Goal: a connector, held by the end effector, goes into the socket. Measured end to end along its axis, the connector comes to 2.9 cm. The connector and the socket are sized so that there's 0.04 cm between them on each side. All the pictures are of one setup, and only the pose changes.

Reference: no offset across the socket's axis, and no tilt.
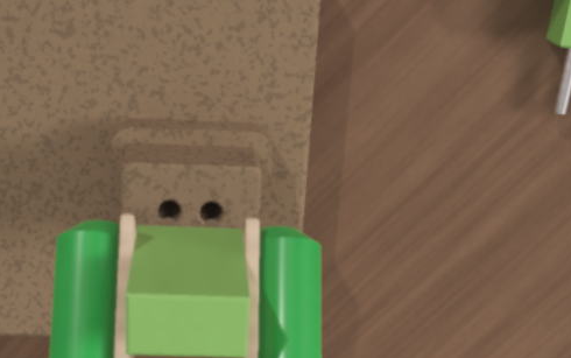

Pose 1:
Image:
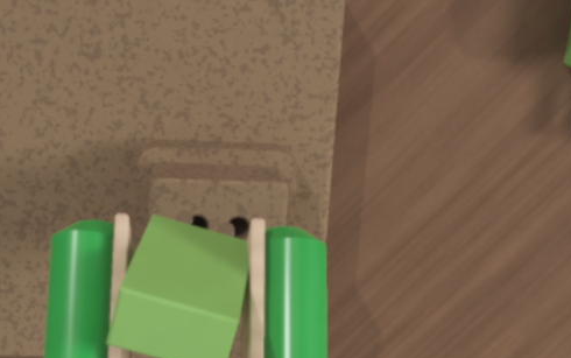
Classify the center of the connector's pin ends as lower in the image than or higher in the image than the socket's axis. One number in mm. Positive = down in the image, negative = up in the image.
-1.9

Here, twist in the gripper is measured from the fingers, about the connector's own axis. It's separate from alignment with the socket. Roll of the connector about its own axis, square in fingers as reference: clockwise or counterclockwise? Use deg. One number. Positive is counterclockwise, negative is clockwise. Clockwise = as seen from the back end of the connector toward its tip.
-12.5

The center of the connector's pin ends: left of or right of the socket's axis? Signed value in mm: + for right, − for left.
-1.5

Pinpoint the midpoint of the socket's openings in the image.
[217, 228]

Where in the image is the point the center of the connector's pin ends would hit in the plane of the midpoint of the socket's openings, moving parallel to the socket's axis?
[204, 213]

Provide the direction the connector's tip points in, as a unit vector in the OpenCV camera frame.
[0.09, -0.44, 0.89]

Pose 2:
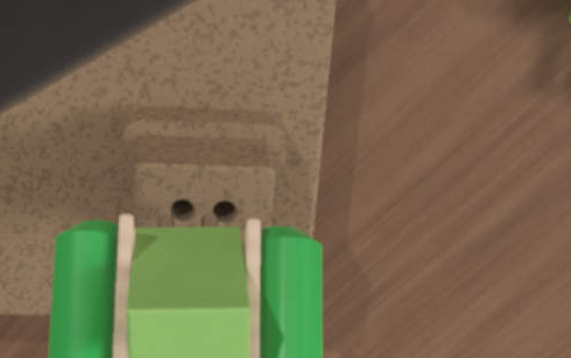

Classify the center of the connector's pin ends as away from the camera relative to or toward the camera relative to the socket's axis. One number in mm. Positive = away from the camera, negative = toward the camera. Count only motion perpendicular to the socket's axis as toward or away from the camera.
-0.8

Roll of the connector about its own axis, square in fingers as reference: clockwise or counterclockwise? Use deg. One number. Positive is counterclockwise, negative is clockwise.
+2.4

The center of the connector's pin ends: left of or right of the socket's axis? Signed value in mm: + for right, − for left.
-1.8

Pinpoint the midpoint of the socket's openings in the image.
[203, 212]

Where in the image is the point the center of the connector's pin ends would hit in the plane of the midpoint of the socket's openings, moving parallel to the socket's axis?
[188, 205]

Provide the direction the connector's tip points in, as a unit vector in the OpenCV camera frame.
[-0.04, -0.47, 0.88]

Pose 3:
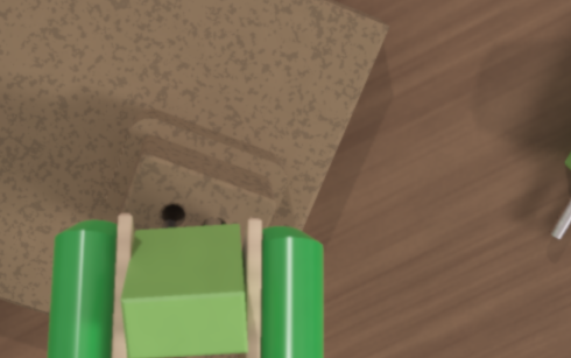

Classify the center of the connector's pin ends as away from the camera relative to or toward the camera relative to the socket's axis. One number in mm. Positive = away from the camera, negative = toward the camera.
+0.1

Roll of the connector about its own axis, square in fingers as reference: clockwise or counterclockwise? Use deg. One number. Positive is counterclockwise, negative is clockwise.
+6.1

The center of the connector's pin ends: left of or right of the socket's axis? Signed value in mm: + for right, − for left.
-0.3

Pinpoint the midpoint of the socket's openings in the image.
[193, 223]

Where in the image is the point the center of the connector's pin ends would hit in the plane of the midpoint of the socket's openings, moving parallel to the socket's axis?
[191, 224]

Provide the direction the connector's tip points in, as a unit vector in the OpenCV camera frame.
[-0.01, -0.41, 0.91]

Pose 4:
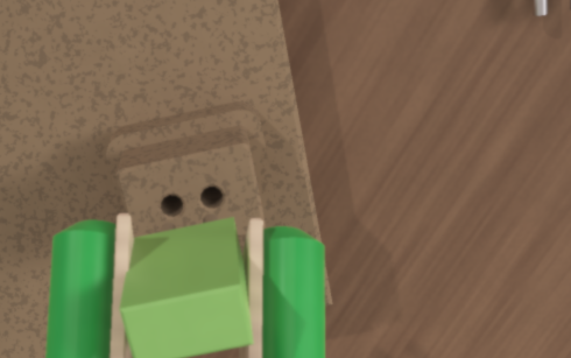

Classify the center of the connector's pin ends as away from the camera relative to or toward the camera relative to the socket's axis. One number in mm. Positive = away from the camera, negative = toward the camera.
+0.3

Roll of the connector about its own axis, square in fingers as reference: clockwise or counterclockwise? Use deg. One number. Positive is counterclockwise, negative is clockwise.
+14.3

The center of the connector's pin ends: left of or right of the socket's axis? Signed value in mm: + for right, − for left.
-0.2

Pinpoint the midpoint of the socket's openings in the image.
[191, 202]

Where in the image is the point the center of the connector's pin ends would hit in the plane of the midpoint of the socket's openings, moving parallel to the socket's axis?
[190, 204]

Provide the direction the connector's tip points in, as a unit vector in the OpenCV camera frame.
[-0.03, -0.41, 0.91]

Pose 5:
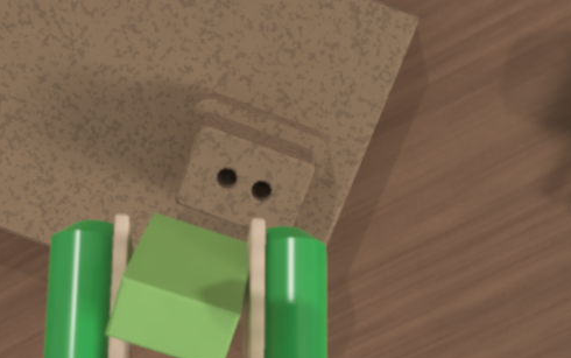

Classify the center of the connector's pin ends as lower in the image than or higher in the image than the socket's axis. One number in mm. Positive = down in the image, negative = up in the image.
-0.5

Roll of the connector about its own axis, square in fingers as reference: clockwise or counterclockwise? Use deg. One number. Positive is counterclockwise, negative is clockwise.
-14.8

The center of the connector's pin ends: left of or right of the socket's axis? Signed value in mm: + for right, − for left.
-2.9

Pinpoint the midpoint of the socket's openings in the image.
[243, 185]

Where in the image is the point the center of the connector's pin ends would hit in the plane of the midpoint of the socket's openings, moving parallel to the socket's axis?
[222, 180]

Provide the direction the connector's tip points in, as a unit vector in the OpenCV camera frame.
[0.08, -0.40, 0.91]

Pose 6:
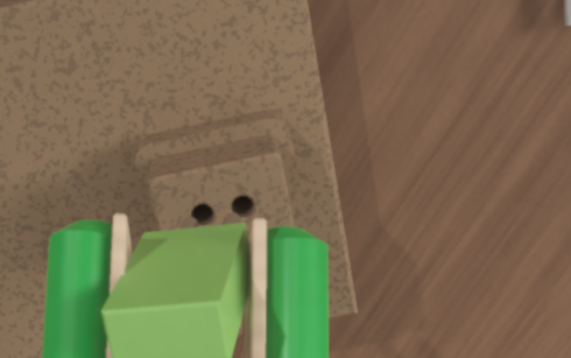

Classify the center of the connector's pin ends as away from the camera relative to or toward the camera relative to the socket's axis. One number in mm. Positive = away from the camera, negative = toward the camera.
-1.2

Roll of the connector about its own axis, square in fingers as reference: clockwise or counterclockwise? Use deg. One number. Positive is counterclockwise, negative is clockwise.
+11.5

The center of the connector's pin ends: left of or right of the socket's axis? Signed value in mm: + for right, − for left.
-1.4

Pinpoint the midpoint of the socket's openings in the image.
[222, 211]

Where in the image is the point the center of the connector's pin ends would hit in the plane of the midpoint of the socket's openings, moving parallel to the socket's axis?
[210, 203]

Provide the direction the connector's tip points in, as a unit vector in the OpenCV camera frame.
[0.13, -0.46, 0.88]

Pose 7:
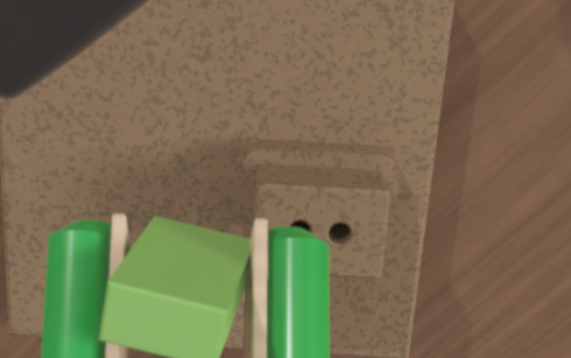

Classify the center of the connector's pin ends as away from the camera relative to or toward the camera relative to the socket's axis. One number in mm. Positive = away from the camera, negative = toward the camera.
-3.3

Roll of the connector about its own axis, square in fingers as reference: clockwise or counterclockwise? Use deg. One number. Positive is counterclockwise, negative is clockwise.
-8.7

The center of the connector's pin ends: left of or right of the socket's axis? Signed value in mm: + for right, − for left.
-12.8

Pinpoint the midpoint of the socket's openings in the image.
[319, 233]

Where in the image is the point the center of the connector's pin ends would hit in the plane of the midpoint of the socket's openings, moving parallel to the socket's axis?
[218, 203]

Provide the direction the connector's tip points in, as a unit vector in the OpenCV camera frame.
[0.15, -0.41, 0.90]
